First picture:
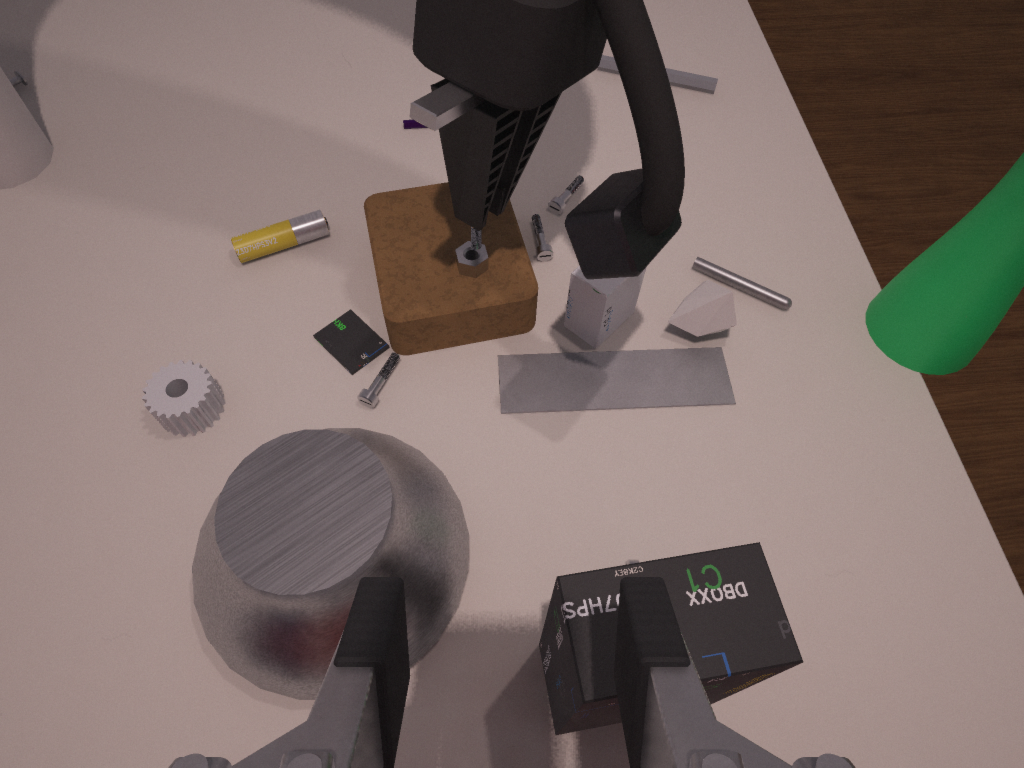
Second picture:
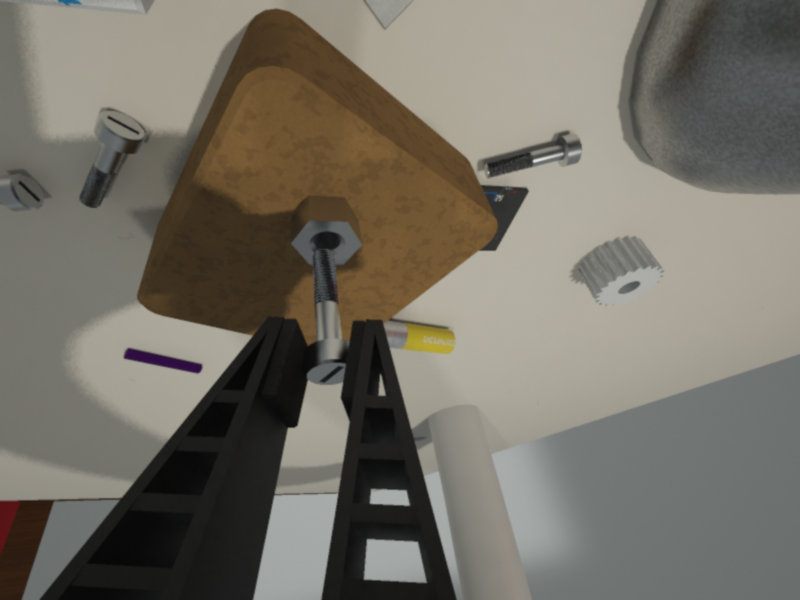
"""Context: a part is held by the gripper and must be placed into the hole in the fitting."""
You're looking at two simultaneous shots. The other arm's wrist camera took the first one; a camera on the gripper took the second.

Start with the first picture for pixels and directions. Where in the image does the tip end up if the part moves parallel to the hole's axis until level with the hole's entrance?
(476, 254)

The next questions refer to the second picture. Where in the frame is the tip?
(323, 256)

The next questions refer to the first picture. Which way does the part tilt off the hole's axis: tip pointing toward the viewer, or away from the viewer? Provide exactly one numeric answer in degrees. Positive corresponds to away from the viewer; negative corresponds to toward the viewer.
1.7

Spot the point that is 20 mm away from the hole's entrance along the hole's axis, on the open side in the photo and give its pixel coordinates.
(470, 224)

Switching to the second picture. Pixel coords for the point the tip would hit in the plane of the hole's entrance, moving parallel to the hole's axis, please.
(322, 238)

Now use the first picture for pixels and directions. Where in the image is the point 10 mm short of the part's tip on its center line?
(476, 232)

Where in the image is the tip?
(476, 246)

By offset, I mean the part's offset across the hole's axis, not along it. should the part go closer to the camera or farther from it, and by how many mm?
farther from the camera, 0.7 mm

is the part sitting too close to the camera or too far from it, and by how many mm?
too close to the camera, 0.7 mm

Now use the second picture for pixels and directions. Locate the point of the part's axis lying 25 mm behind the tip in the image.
(329, 352)

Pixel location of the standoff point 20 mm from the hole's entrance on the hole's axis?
(332, 313)

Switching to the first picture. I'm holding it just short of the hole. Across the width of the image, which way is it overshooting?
To the right.

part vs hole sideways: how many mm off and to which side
2.3 mm, right

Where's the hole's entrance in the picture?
(471, 253)

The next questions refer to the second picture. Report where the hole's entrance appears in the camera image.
(327, 244)
